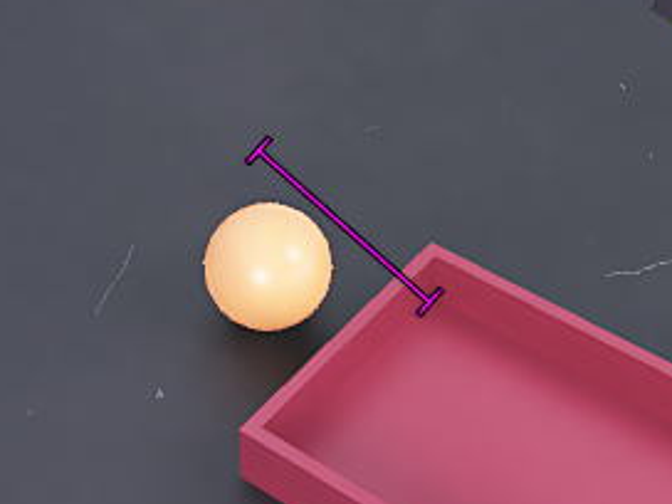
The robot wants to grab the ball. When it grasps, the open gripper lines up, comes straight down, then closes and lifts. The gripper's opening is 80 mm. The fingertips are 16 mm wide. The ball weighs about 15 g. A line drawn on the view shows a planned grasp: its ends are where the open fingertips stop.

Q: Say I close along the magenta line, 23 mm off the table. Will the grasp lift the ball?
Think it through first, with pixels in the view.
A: Open fingertips: (258, 150) and (429, 302)
Way in: clear.
The fingers overlap it by 2 mm from their tips.
They only catch its edge, so the first finger pushes it aside.
Answer: No.
